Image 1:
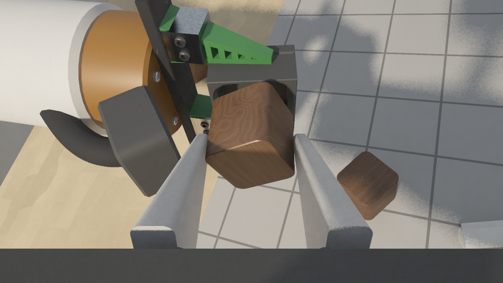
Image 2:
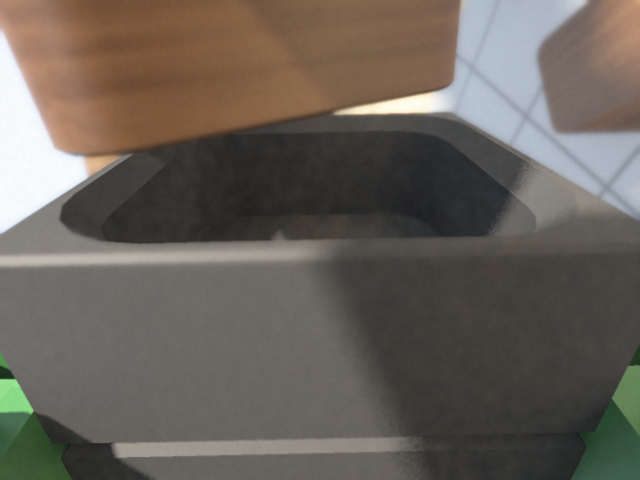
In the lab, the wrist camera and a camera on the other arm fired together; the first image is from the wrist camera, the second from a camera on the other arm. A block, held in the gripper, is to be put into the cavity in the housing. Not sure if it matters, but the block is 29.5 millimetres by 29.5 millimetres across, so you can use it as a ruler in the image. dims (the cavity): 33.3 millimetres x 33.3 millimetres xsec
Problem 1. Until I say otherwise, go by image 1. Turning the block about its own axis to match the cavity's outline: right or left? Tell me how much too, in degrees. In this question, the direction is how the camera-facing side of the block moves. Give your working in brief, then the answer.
Across its leading end, its midline runs from [226, 119] to [282, 100]
Matched to the cavity, that would run from [222, 110] to [285, 109]
So it's rolled about 26° left
=> 26 degrees right

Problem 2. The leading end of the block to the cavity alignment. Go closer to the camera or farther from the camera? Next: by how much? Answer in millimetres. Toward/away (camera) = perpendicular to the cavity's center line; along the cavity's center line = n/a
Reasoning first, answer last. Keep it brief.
Image 1: leading end at [253, 110], cavity at [254, 109]
Image 2: leading end at [242, 91], cavity at [317, 150]
Let g be the gap along the axis, d the offset away from image 1's camera, and s the offset to the right in image 1
s ≈ -0.2 mm
In image 1 it looks 0.2 mm out along the axis: 0.78 g + 0.62 d = 0.2
In image 2 it looks -6.9 mm across the axis (right is positive): 1.0 d + 0.06 s = -6.9
Solving: g = 5.7 mm, d = -6.9 mm
=> 6.9 mm farther

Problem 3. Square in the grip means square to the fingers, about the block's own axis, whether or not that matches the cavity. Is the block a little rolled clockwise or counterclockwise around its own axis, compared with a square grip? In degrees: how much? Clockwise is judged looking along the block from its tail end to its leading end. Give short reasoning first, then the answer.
Across its leading end, its midline runs from [226, 119] to [282, 100]
Square in the fingers, that would run from [221, 109] to [285, 111]
So it's rolled about 30° counterclockwise
=> 30 degrees counterclockwise

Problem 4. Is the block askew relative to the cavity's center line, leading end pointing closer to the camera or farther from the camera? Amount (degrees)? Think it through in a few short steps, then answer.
If it were straight, the block would be seen about 51° from end-on
It's seen about 48° from end-on
Its tail end leans 51 - 48 = 3° closer to the camera, so its leading end points farther from the camera
=> 3 degrees farther

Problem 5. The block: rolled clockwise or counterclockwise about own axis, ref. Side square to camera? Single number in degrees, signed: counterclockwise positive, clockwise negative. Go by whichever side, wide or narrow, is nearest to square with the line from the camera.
31
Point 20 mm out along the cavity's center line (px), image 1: [254, 144]
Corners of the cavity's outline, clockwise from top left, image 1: [215, 87], [289, 85], [287, 128], [224, 130]
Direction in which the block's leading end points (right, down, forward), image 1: [0.05, -0.80, 0.60]
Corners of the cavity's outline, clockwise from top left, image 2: [50, 230], [197, 120], [435, 115], [586, 218]
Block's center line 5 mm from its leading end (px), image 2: [232, 32]
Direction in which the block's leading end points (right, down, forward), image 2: [0.08, 0.86, 0.50]
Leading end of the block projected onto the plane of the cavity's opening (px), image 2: [249, 151]
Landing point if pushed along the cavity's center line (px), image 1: [253, 100]
